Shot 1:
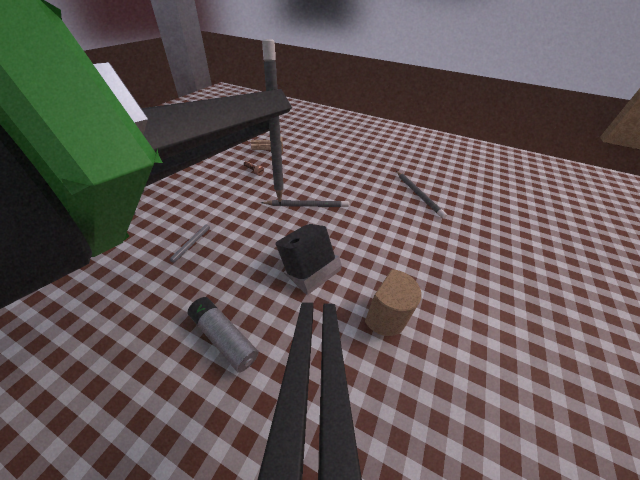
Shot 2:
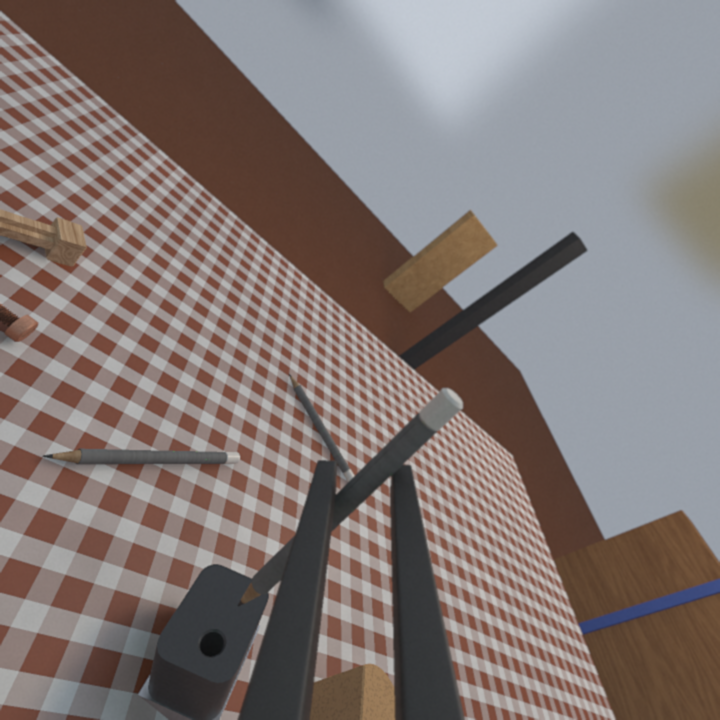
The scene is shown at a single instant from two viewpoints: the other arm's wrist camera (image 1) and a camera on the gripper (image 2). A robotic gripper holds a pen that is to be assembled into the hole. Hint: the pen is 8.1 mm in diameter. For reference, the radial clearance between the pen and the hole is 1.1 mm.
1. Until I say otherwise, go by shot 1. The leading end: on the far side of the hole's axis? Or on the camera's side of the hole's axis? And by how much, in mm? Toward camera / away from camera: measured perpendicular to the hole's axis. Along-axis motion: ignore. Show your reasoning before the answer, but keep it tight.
Shot 1: leading end at (280, 205), hole at (294, 240)
Shot 2: leading end at (238, 605), hole at (212, 642)
Let g be the gap along the axis, d the offset away from shot 1's camera, and s the offset to the right in shot 1
s ≈ -1.2 mm
In shot 1 it looks 33.8 mm out along the axis: 0.93 g + 0.36 d = 33.8
In shot 2 it looks 5.1 mm across the axis (right is positive): -0.78 d + 0.63 s = 5.1
Solving: g = 39.3 mm, d = -7.5 mm
So: Camera's side, 7.5 mm

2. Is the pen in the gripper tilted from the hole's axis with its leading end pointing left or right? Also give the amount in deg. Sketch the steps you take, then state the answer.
Leading end at (280, 205)
50 mm back along its center line: (276, 147)
If it were straight, that would be at (259, 148)
The difference has a component of 15.4 px right
At about 1.25 px/mm, that's 15.4 / 1.25 = 12.3 mm
Its back end leans asin(12.3 / 50) = 14° that way, so its leading end points left
So: Left, 14°

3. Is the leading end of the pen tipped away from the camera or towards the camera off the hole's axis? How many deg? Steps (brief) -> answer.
If it were straight, the pen would be seen about 77° from end-on
It's seen about 64° from end-on
Its back end leans 77 - 64 = 13° towards the camera, so its leading end points away from the camera
So: Away, 13°

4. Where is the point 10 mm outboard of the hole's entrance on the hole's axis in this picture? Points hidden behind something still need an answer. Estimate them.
(291, 231)

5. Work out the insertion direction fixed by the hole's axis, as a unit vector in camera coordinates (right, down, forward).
[0.29, 0.88, 0.38]

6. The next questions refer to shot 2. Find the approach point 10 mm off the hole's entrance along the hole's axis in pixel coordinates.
(216, 630)

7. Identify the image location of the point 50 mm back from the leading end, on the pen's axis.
(315, 530)

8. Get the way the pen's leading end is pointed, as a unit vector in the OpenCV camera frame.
[-0.63, 0.70, 0.33]

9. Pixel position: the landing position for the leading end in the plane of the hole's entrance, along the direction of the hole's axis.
(219, 659)

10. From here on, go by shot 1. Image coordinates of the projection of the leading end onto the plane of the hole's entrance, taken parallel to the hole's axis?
(294, 243)
